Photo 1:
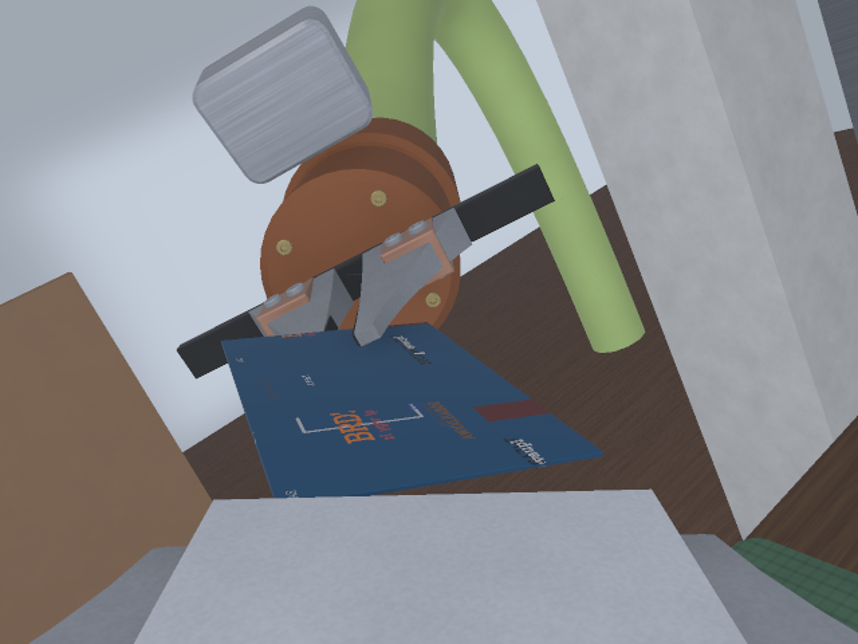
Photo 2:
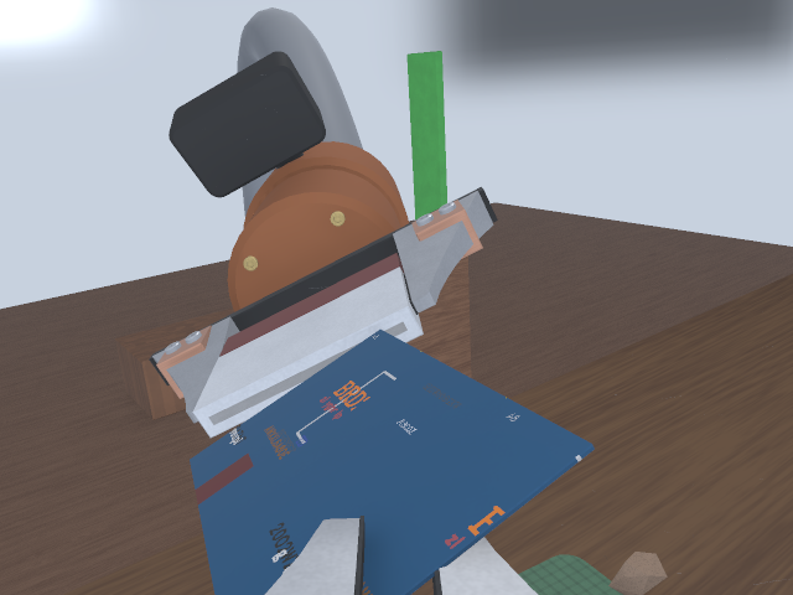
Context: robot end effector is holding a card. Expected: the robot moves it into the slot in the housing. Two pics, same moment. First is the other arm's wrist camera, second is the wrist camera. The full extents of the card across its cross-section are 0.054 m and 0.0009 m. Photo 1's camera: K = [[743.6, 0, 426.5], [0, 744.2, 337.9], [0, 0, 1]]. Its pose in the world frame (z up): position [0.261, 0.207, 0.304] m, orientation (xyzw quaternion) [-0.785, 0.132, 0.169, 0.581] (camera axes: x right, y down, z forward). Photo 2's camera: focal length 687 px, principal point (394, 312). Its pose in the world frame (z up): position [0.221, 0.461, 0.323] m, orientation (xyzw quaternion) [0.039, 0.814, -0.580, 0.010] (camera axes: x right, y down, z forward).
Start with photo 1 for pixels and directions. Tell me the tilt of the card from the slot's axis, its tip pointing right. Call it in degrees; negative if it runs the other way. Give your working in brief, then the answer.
Tip at (453, 479)
50 mm back along its center line: (366, 376)
If it were straight, that would be at (444, 374)
The difference has a component of 77.5 px left
At about 4.6 px/mm, that's 77.5 / 4.6 = 16.8 mm
Its rear end leans asin(16.8 / 50) = 20° that way, so its tip points right
Final answer: 20
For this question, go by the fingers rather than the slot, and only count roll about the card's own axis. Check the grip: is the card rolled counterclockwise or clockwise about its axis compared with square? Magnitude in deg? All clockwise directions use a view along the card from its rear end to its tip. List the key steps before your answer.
Across its tip, its midline runs from (287, 507) to (596, 455)
Square in the fingers, that would run from (313, 578) to (584, 387)
So it's rolled about 29° counterclockwise
Final answer: Counterclockwise, 29°
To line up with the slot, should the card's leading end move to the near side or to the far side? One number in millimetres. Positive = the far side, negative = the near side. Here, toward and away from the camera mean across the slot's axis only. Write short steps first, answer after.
Photo 1: tip at (453, 479), slot at (433, 520)
Photo 2: tip at (289, 393), slot at (306, 374)
Let g be the gap along the axis, d the offset away from photo 1's camera, and s the offset to the right in photo 1
s ≈ 3.3 mm
In photo 1 it looks 6.0 mm out along the axis: 0.5 g - 0.87 d + 0.03 s = 6.0
In photo 2 it looks 5.0 mm out along the axis: 0.42 g + 0.73 d + 0.53 s = 5.0
Solving: g = 9.8 mm, d = -1.2 mm
Final answer: 1.2
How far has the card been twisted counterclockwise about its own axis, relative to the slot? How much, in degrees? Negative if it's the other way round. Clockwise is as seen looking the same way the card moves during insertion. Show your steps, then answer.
Across its tip, its midline runs from (287, 507) to (596, 455)
Matched to the slot, that would run from (288, 512) to (596, 451)
So it's rolled about 2° counterclockwise
Final answer: 2
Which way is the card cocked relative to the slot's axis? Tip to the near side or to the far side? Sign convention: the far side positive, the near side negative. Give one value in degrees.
2
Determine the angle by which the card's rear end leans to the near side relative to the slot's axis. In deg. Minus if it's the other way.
2
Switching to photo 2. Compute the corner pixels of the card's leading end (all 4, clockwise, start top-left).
(194, 455), (375, 332), (377, 335), (196, 458)
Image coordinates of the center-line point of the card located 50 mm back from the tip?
(347, 469)
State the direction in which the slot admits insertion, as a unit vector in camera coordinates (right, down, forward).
[-0.05, -0.34, 0.94]
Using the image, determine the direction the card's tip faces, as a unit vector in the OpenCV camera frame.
[-0.34, -0.15, 0.93]
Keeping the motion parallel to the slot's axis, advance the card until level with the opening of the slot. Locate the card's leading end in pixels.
(292, 376)
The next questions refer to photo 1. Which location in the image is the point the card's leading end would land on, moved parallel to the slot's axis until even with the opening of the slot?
(455, 511)
